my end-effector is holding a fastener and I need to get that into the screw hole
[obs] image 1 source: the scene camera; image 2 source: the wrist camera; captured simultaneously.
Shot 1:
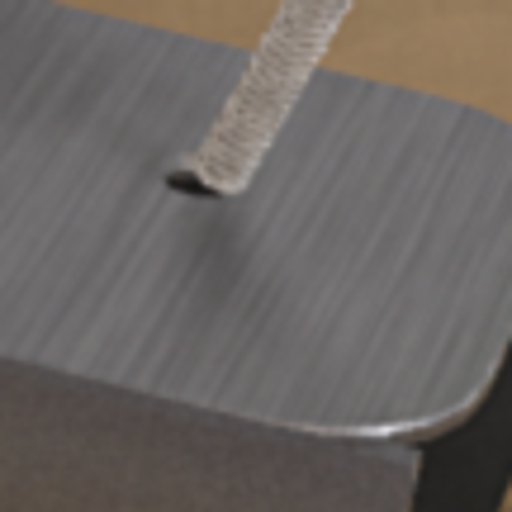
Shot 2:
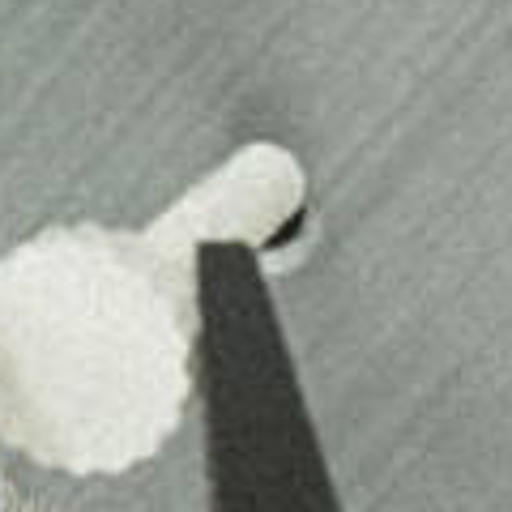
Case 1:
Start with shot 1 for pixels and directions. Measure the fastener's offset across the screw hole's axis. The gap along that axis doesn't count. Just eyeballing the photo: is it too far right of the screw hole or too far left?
It's too far right.

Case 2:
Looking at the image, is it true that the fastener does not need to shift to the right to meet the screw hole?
Yes

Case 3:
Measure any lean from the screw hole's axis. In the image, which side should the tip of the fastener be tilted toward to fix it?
Right

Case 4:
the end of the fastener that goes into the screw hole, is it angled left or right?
left

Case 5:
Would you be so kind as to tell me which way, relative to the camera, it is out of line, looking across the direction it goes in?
Toward the camera

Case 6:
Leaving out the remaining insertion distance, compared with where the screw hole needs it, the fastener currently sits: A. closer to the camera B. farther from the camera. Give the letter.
A

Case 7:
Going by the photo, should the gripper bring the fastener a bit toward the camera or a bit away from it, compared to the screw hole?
A bit away from the camera, 4.2 mm.

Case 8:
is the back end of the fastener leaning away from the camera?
no

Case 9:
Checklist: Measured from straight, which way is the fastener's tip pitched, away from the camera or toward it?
The tip is pitched 3.6° away from the camera.
